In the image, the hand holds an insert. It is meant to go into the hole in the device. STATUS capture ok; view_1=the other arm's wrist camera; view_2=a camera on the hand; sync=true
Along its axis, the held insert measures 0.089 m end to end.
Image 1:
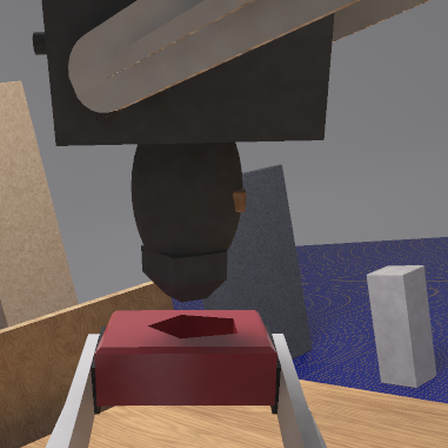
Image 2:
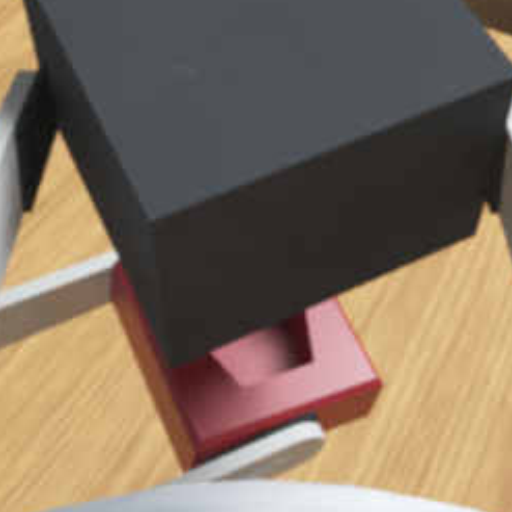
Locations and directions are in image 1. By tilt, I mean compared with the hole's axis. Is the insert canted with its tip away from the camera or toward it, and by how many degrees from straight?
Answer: Tip away from the camera, 10°
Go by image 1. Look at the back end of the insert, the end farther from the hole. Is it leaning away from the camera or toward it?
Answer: Toward it
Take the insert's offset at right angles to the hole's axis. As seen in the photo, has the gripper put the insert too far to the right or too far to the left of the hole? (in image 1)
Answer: It has put it too far to the left.
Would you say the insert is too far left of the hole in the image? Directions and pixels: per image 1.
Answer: Yes
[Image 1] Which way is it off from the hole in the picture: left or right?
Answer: Left
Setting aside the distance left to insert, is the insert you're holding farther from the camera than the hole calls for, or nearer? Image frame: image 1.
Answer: Nearer
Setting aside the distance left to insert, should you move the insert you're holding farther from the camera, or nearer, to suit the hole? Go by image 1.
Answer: Farther
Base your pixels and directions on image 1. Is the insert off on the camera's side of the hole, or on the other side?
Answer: the camera's side
